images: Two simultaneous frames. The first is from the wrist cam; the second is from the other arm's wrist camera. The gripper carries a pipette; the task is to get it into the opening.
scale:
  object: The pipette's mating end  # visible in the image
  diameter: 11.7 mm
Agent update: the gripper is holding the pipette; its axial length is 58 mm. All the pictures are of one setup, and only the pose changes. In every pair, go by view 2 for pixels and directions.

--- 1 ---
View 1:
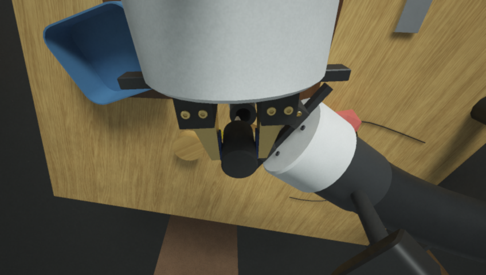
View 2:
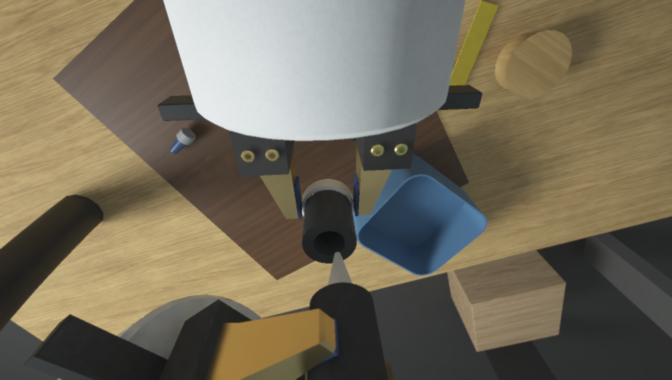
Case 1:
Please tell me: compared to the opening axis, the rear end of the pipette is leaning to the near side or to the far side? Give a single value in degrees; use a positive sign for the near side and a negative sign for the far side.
0
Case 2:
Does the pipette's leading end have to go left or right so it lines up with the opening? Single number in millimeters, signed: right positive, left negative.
-3
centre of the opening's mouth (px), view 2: [329, 243]
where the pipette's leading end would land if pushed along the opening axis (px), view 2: [337, 249]
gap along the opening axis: 2 mm

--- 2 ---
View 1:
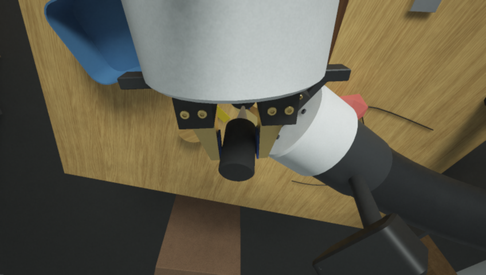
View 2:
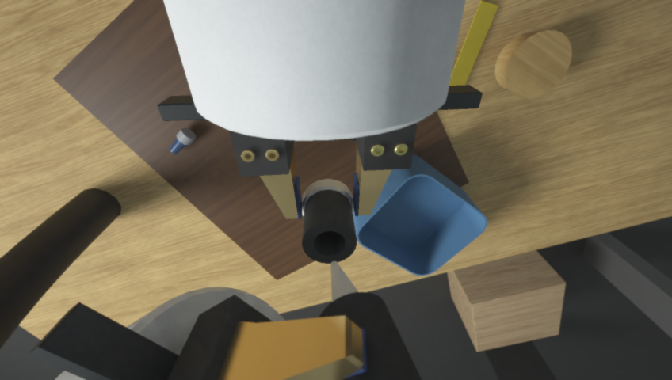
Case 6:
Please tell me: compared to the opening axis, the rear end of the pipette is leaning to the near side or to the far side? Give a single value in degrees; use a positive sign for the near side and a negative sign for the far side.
2
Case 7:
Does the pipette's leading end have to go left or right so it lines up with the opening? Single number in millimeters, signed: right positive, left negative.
-1
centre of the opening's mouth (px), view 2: [329, 243]
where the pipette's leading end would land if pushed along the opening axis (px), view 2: [332, 241]
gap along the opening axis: 12 mm
